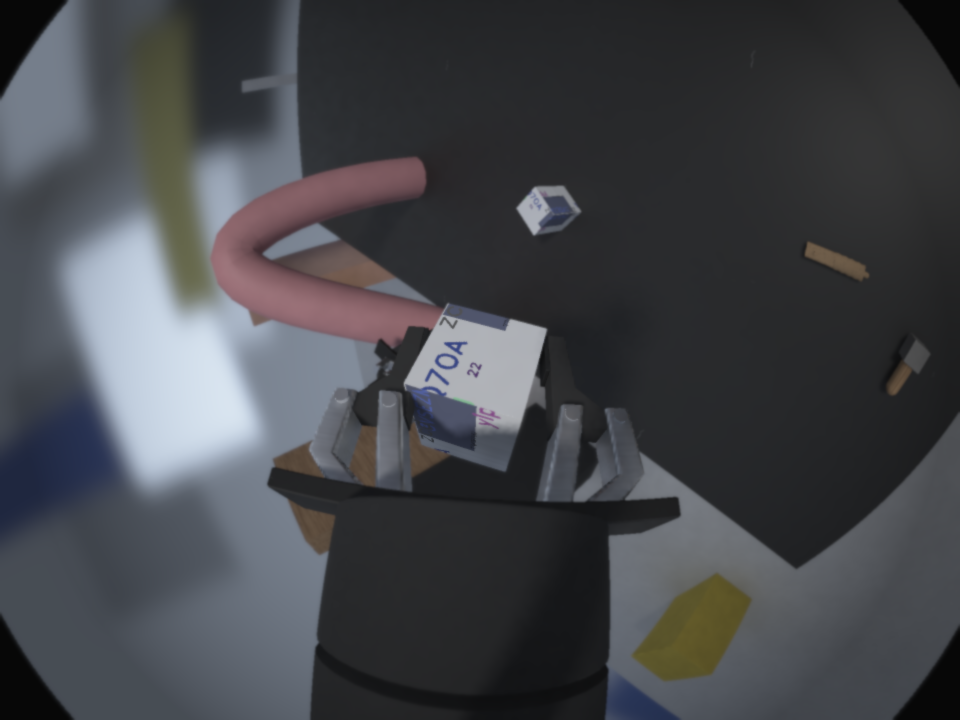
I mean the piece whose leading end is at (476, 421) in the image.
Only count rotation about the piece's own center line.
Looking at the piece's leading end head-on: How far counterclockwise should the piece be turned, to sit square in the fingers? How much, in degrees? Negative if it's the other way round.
-14
